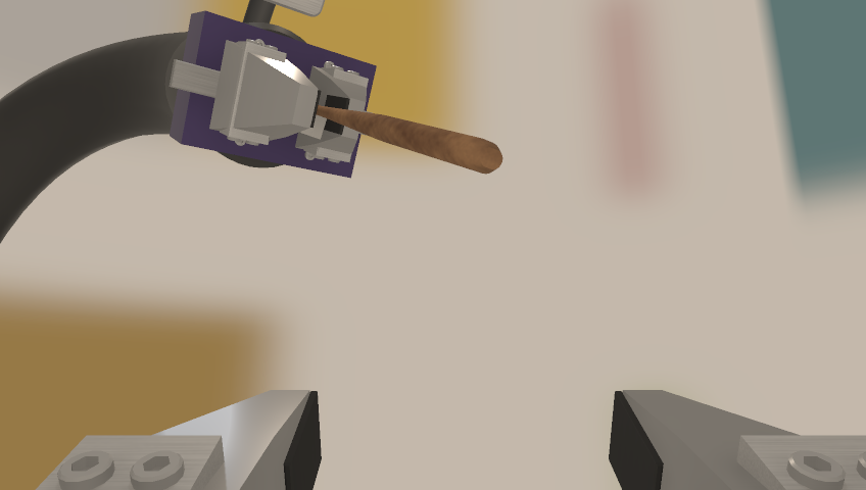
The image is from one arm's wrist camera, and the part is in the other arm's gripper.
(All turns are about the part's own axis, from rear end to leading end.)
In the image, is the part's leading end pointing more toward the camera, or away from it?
toward
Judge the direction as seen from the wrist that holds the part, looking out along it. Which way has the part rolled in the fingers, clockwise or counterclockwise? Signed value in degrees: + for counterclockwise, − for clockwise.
5
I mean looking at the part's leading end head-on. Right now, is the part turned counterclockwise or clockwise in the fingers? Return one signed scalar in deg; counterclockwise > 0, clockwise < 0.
-5
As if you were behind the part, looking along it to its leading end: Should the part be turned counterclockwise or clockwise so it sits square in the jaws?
clockwise
